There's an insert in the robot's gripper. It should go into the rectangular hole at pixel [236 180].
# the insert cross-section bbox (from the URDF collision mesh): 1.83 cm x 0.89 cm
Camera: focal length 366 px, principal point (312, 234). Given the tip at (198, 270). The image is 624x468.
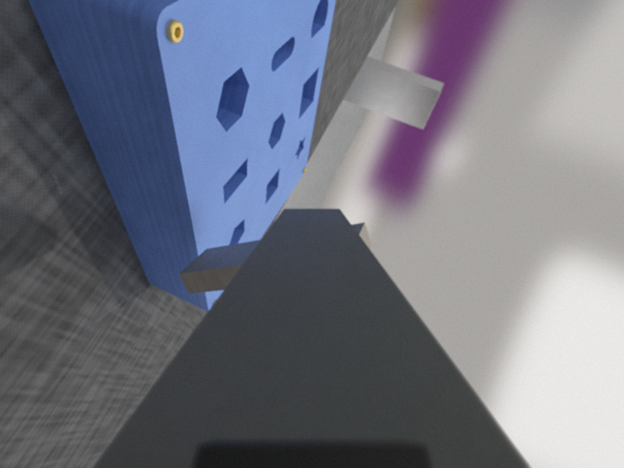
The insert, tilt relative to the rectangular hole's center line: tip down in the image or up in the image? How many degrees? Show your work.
Tip at (198, 270)
10 mm back along its center line: (218, 267)
If it were straight, that would be at (220, 280)
The difference has a component of 12.3 px up in the image
At about 2.66 px/mm, that's 12.3 / 2.66 = 4.6 mm
Its tail end leans asin(4.6 / 10) = 27° that way, so its tip points down in the image
Answer: Down, 27°

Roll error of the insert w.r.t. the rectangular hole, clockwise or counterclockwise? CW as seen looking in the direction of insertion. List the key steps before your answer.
Across its tip, its midline runs from (193, 260) to (203, 279)
Matched to the rectangular hole, that would run from (191, 263) to (204, 277)
So it's rolled about 20° clockwise
Answer: Clockwise

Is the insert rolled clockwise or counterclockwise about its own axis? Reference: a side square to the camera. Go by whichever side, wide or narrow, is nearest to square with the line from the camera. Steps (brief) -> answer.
Across its tip, its midline runs from (193, 260) to (203, 279)
Square to the camera, that would run from (196, 258) to (199, 281)
So it's rolled about 28° counterclockwise
Answer: Counterclockwise

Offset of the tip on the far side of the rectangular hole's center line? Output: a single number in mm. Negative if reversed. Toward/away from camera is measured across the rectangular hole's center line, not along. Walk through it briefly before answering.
Tip at (198, 270), rectangular hole at (236, 180)
Gap along the axis ≈ 8.2 mm
Pushed straight in, it lands at (180, 261)
Its miss has a component of 16.4 px towards the camera
Scale that way ≈ 0.95 px/mm
Offset = 16.4 / 0.95 = 17.3 mm
Answer: -17.3

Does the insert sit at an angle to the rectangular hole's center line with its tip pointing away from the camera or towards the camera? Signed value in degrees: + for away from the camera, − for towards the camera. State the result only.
23

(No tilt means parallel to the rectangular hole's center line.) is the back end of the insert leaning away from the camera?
no
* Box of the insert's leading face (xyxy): [178, 248, 215, 293]
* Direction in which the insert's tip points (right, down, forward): [-0.90, 0.15, 0.42]
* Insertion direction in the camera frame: [-0.91, -0.39, 0.13]
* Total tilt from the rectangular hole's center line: 36°
